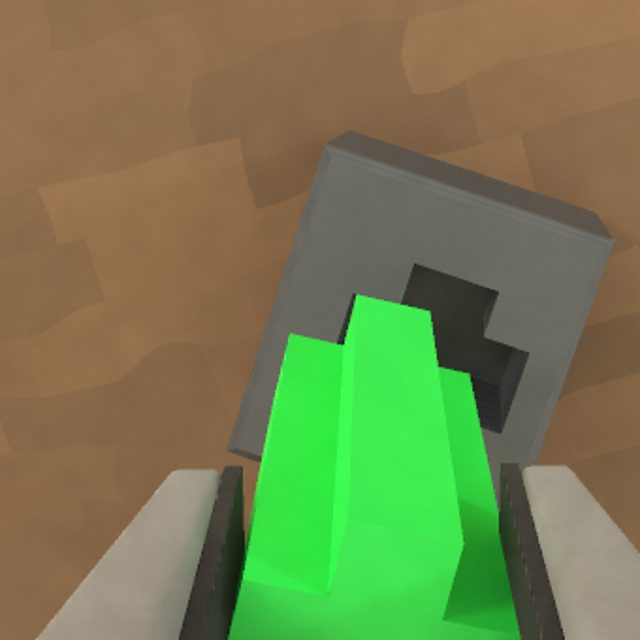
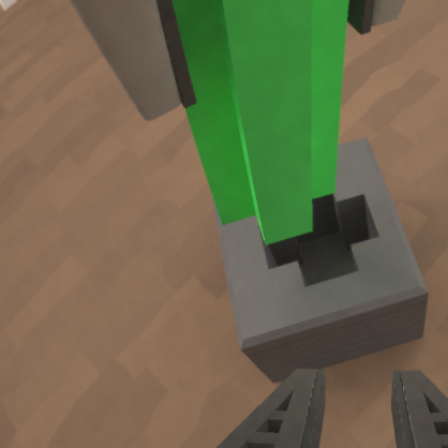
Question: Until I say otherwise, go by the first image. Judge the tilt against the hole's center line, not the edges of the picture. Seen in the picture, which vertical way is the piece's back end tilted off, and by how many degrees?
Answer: Down, 7°
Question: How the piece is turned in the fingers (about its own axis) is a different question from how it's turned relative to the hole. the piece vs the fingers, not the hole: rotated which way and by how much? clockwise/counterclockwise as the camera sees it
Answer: clockwise, 14°
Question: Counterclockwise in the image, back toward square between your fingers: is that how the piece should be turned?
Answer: Yes
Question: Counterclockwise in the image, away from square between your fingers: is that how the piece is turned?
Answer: No
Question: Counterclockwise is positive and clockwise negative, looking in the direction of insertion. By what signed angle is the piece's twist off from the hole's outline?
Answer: +4°
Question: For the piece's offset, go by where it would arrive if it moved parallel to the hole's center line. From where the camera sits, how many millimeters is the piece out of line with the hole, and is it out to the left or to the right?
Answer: 5.7 mm, to the left
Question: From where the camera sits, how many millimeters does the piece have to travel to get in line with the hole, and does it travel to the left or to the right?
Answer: 5.7 mm, to the right
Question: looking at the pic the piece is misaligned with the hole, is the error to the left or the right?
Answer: to the left
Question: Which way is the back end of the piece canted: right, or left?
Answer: It's canted right.
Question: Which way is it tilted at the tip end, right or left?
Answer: left
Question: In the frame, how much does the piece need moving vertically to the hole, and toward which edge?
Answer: 1.8 mm, toward the bottom edge
